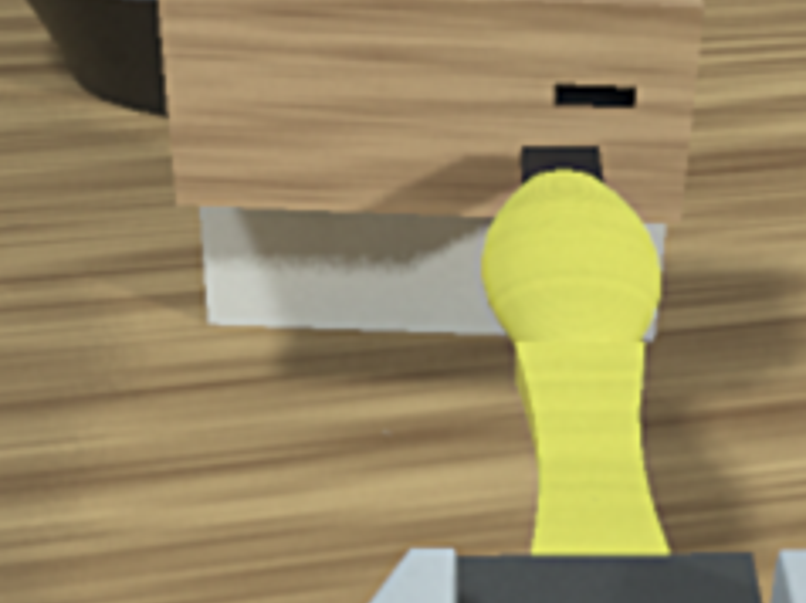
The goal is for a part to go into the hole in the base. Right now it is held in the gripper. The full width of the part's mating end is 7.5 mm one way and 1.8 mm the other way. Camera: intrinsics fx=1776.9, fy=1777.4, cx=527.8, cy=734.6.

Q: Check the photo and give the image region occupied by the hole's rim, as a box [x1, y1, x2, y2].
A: [553, 82, 637, 109]

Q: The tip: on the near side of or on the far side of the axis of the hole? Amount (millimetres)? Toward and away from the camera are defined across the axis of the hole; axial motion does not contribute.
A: 4 mm to the far side

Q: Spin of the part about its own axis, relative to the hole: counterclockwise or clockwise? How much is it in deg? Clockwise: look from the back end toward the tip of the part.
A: 2° counterclockwise

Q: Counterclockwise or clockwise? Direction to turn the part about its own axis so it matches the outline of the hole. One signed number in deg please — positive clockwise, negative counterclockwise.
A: 2

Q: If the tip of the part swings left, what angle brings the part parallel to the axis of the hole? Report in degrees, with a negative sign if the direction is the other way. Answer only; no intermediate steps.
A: -1

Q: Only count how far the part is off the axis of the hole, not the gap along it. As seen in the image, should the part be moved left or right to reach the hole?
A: Right

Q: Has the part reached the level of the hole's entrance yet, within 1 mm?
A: No

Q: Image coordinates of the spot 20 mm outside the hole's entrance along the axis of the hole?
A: (604, 185)

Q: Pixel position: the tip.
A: (559, 153)

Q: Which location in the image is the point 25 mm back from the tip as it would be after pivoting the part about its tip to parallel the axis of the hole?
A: (567, 275)

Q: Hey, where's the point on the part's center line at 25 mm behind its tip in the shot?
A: (572, 284)

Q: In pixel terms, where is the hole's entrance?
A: (595, 96)

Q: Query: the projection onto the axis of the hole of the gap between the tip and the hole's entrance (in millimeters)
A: 3

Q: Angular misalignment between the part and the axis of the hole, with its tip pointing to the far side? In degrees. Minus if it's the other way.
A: -2

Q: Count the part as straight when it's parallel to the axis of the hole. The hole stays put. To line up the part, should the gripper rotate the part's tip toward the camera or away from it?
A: Rotate the tip 2° away from the camera.
